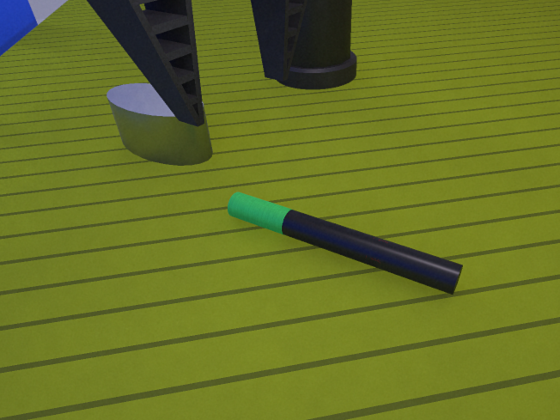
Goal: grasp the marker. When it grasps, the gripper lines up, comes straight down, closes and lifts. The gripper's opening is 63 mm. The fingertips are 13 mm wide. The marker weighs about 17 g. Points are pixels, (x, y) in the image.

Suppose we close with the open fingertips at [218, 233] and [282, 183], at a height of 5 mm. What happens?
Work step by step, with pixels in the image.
Way in: clear.
The fingers overlap it by 11 mm from their tips.
Width at the pads: 15 mm
Once gripped, the pads press on it head-on.
Weight: about 17 g
Center of mass: [333, 237], 61 mm horizontally from the middle of where it's gripped
The pads can hold that.
Answer: It's held firmly, and lifts cleanly.
